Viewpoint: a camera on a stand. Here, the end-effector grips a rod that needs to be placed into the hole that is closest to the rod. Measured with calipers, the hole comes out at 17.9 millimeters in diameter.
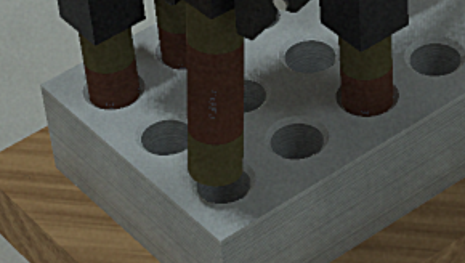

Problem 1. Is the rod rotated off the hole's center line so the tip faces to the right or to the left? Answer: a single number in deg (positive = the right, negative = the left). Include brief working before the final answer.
Tip at [215, 168]
50 mm back along its center line: [215, 41]
If it were straight, that would be at [201, 47]
The difference has a component of 14.4 px to the right
At about 3.31 px/mm, that's 14.4 / 3.31 = 4.4 mm
Its back end leans asin(4.4 / 50) = 5° that way, so its tip points to the left
=> -5
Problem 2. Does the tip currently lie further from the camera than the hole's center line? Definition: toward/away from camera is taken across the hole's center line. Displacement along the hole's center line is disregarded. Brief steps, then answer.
Tip at [215, 168], hole at [223, 180]
Gap along the axis ≈ 11.6 mm
Pushed straight in, it lands at [218, 194]
Its miss has a component of 13.3 px nearer to the camera
Scale that way ≈ 2.13 px/mm
Offset = 13.3 / 2.13 = 6.2 mm
=> no
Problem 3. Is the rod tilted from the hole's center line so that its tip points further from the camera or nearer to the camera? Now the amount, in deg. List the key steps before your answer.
If it were straight, the rod would be seen about 47° from end-on
It's seen about 50° from end-on
Its back end leans 50 - 47 = 3° further from the camera, so its tip points nearer to the camera
=> 3° nearer
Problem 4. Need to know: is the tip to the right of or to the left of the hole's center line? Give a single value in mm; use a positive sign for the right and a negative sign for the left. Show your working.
Tip at [215, 168], hole at [223, 180]
Gap along the axis ≈ 11.6 mm
Pushed straight in, it lands at [218, 194]
Its miss has a component of 6.3 px to the left
Scale that way ≈ 3.09 px/mm
Offset = 6.3 / 3.09 = 2.0 mm
=> -2.0
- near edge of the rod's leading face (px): [217, 186]
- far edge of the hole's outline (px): [221, 162]
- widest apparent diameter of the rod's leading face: 55 px
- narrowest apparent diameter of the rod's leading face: 35 px
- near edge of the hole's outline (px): [225, 199]
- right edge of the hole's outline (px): [250, 177]
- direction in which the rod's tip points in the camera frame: [-0.03, 0.78, 0.63]
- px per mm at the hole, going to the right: 3.1
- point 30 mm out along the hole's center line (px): [215, 111]
